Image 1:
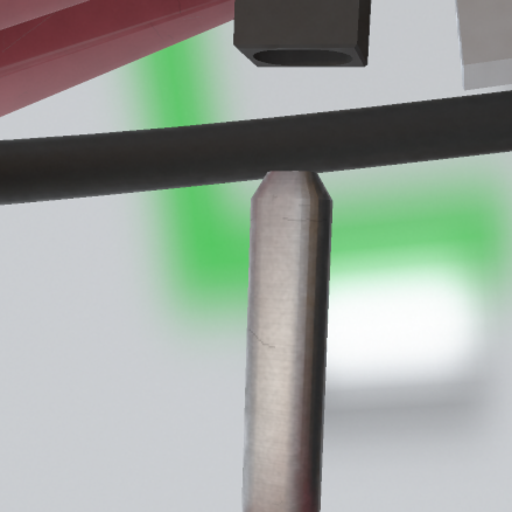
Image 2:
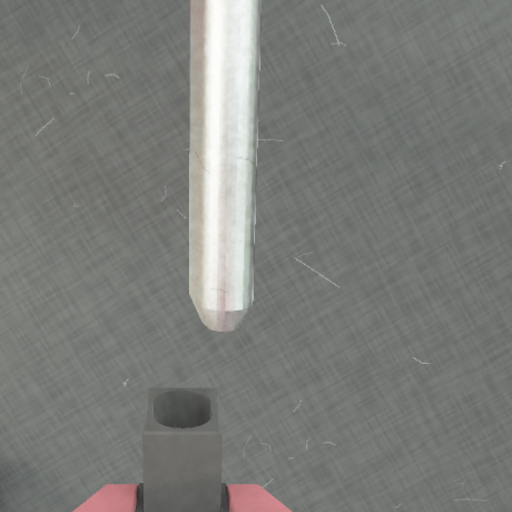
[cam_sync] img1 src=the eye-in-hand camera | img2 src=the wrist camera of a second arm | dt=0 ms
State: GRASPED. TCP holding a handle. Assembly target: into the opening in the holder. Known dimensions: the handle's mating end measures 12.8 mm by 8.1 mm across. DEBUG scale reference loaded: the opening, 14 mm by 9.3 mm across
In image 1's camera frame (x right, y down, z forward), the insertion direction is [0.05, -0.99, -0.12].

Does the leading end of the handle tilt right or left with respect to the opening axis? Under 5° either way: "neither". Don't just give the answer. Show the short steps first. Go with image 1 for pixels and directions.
Leading end at [292, 172]
30 mm back along its center line: [285, 373]
If it were straight, that would be at [283, 373]
The difference has a component of 2.1 px right
At about 6.56 px/mm, that's 2.1 / 6.56 = 0.3 mm
Its tail end leans asin(0.3 / 30) = 1° that way, so its leading end points left
So: neither

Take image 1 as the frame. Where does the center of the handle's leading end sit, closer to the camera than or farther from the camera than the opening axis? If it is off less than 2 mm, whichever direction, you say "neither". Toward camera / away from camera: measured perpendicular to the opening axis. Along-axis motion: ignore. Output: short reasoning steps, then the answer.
Image 1: leading end at [292, 172], opening at [302, 58]
Image 2: leading end at [219, 323], opening at [182, 408]
Let g be the gap along the axis, d the offset away from image 1's camera, and s the offset to the right in image 1
s ≈ -0.7 mm
In image 1 it looks 16.1 mm out along the axis: 0.98 g + 0.22 d = 16.1
In image 2 it looks 5.7 mm across the axis (right is positive): 0.98 d + 0.21 s = 5.7
Solving: g = 15.1 mm, d = 6.0 mm
So: farther

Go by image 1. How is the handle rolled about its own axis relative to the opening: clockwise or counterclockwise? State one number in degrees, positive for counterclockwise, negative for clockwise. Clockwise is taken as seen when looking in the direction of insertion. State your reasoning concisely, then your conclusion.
Across its leading end, its midline runs from [270, 173] to [315, 172]
Matched to the opening, that would run from [267, 172] to [317, 173]
So it's rolled about 16° counterclockwise
So: 16
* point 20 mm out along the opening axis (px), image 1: [296, 204]
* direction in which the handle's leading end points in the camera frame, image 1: [0.03, -0.99, -0.12]
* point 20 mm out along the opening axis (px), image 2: [182, 288]
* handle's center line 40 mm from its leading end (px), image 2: [224, 45]
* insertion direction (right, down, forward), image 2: [0.00, 0.95, 0.31]
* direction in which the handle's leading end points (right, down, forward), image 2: [0.00, 0.95, 0.30]
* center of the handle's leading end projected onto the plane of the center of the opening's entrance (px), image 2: [218, 413]
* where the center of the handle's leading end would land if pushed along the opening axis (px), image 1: [297, 67]

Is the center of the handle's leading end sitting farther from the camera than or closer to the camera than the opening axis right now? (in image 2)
closer

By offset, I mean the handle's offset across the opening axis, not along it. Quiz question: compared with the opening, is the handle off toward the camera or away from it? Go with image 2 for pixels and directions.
Toward it
